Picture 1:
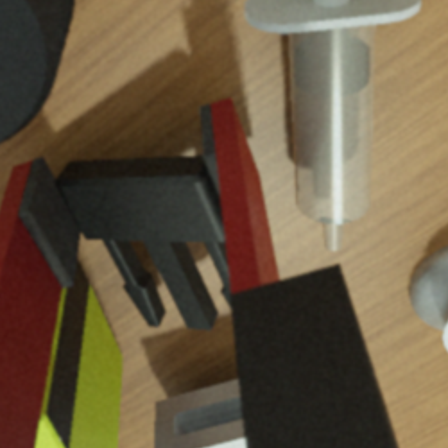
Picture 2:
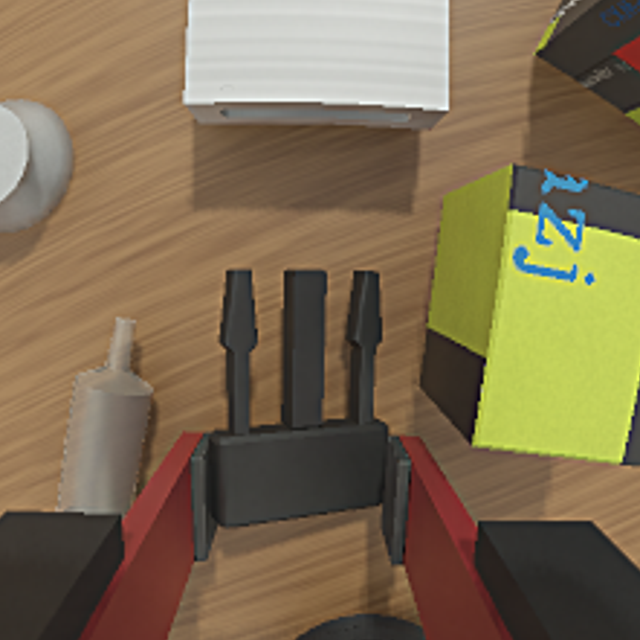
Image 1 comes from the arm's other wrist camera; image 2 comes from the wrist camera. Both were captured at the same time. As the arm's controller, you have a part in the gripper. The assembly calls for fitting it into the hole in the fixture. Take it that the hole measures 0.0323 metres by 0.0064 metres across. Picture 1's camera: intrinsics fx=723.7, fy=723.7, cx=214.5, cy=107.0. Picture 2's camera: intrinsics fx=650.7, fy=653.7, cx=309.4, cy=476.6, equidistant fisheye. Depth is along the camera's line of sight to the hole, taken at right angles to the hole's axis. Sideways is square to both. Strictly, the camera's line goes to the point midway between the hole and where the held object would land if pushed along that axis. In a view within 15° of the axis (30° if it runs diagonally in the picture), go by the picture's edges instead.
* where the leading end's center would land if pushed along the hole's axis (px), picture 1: [240, 396]
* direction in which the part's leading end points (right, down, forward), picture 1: [0.31, 0.81, 0.50]

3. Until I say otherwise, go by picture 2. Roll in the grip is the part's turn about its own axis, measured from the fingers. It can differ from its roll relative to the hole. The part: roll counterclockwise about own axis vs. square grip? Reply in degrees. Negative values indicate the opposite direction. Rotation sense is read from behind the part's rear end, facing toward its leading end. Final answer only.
-24
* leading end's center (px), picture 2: [305, 269]
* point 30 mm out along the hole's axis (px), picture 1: [196, 327]

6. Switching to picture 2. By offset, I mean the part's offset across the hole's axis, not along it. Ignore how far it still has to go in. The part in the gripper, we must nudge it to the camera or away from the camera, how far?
To the camera, 3.2 mm.

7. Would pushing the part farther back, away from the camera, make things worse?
Yes
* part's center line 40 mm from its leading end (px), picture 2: [300, 483]
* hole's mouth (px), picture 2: [316, 113]
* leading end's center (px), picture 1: [203, 322]
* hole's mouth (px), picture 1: [236, 408]
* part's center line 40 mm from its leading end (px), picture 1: [139, 189]
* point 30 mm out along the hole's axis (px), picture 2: [311, 283]
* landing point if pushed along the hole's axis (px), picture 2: [308, 117]

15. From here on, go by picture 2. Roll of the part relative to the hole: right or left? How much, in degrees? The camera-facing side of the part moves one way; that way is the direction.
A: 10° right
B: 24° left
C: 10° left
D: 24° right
D
